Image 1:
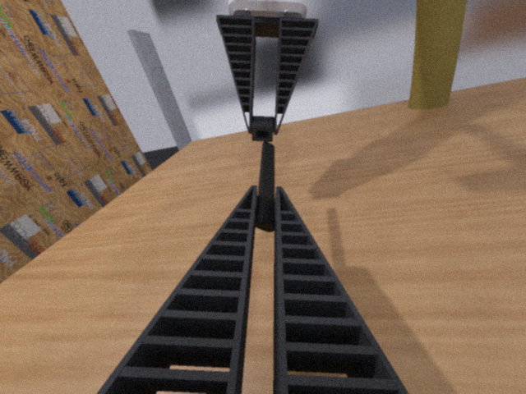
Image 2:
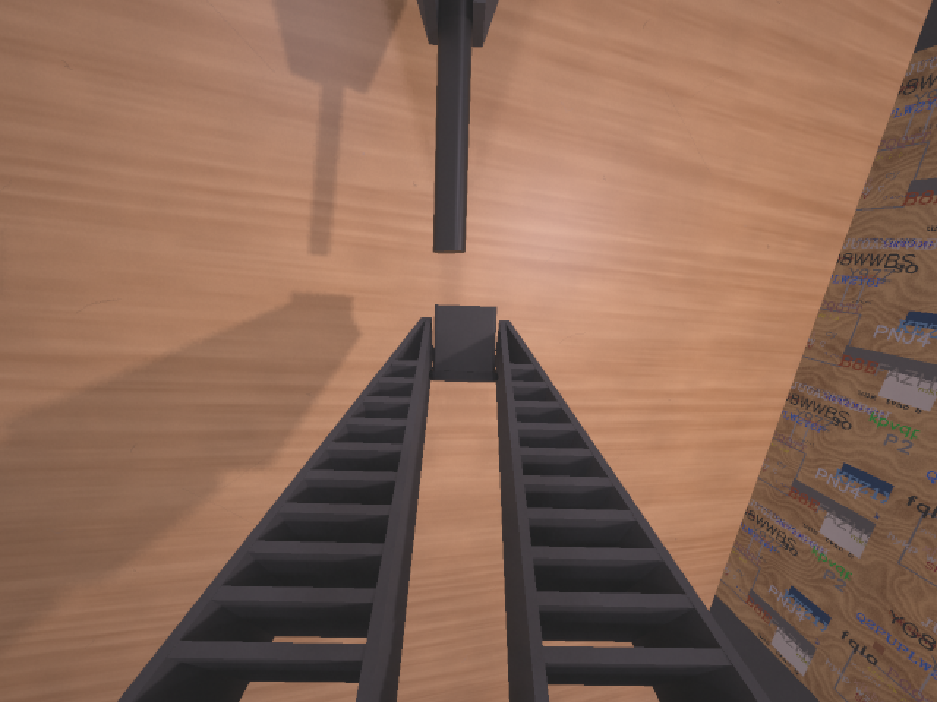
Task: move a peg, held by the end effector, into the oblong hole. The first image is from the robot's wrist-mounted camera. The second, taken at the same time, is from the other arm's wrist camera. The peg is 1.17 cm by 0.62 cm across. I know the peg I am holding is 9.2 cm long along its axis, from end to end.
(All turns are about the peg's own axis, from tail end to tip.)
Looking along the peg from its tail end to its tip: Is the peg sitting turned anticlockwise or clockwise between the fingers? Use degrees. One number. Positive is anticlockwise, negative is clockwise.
-29
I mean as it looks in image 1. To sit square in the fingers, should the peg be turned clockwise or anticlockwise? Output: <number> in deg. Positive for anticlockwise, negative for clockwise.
29
